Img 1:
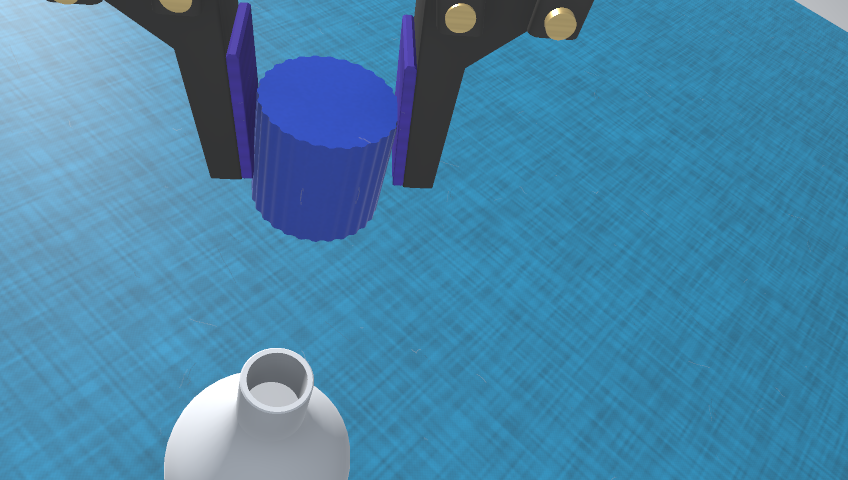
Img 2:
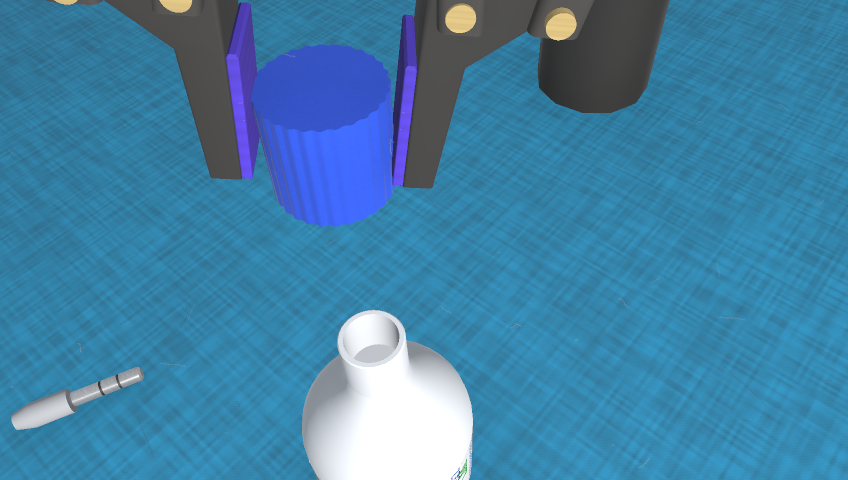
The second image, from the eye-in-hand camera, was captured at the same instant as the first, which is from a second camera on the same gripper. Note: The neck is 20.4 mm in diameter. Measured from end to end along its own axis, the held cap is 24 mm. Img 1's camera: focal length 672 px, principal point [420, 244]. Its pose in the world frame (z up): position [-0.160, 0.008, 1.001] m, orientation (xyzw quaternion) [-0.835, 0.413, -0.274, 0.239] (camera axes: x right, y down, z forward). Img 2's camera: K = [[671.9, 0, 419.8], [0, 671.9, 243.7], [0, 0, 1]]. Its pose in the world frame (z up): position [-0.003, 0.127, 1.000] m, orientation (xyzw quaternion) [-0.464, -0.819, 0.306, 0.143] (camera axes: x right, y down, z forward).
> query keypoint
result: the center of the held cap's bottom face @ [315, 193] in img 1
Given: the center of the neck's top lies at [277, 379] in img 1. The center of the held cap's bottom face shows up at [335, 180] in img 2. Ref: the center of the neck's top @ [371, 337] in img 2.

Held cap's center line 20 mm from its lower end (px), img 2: [323, 104]
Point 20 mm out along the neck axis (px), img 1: [285, 341]
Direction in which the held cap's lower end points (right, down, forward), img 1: [-0.23, 0.63, 0.74]
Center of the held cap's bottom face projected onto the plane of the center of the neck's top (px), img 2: [371, 352]
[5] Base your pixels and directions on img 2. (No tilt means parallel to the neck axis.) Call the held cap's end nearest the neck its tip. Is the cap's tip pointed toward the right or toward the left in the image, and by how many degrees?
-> Toward the left, 2°
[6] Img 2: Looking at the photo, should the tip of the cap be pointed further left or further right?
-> It should be pointed further right.
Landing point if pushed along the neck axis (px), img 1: [279, 363]
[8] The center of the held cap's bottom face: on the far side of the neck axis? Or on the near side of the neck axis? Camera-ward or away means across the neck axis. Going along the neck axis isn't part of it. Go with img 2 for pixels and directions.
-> Near side
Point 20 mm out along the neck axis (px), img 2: [363, 299]
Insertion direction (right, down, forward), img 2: [0.05, 0.63, 0.77]
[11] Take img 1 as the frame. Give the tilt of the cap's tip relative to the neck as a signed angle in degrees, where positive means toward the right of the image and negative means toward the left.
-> +2°
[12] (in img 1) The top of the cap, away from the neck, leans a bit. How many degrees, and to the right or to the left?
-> 2° to the left
